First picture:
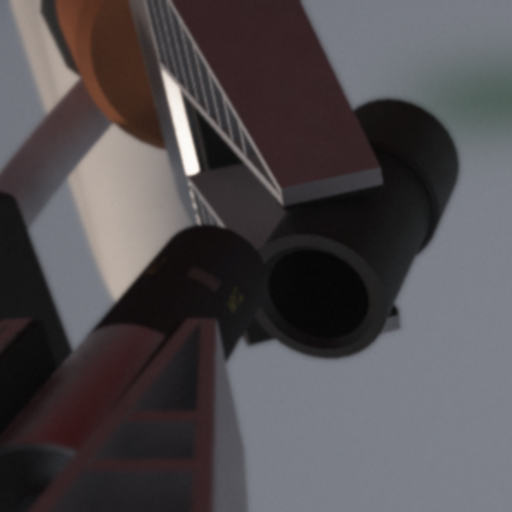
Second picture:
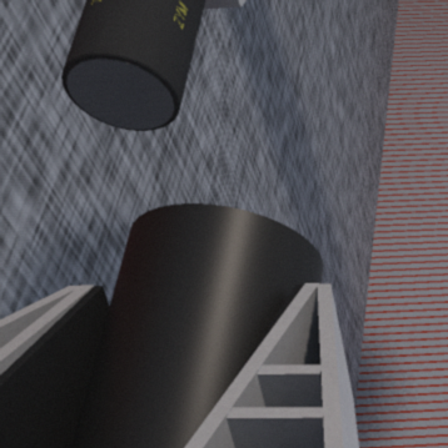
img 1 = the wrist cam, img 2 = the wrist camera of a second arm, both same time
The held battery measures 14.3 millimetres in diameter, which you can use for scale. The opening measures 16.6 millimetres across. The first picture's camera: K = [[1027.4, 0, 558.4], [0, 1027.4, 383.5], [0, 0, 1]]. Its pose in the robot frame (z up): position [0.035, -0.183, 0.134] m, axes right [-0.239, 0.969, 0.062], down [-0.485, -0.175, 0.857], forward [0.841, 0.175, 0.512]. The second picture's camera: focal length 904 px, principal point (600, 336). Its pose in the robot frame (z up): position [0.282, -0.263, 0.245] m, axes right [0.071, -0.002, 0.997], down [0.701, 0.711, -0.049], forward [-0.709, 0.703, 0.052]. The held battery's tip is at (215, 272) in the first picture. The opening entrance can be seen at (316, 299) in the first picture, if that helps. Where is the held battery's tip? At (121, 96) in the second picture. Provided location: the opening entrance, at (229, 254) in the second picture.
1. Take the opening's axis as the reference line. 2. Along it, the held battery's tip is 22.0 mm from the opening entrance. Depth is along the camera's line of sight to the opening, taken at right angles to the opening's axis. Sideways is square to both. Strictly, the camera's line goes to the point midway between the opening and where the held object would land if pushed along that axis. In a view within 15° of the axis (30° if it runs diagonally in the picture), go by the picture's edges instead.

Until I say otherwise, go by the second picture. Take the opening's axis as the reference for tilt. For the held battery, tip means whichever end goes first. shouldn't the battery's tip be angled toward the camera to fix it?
no
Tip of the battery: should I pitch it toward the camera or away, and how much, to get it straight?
Away, 6°
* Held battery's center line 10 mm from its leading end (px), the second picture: (136, 43)
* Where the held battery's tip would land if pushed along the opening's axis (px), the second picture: (80, 236)
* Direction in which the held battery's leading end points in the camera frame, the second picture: [0.06, 0.86, -0.50]
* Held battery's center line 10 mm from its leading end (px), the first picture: (191, 307)
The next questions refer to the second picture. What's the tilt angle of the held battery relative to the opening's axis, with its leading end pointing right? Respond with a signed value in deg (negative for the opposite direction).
1
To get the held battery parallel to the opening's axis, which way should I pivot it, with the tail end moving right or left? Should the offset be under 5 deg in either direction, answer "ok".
ok
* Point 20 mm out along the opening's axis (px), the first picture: (275, 369)
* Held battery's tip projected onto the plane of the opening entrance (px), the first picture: (270, 201)
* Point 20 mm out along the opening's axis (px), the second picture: (256, 128)
